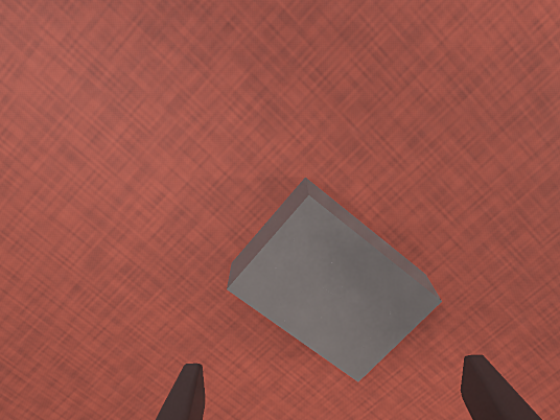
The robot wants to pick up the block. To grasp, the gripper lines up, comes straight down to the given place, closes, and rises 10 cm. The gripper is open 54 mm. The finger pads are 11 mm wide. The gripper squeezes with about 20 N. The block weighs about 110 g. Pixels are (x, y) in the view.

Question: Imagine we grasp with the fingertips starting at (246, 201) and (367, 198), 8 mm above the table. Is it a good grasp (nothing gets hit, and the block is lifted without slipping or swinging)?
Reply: No.
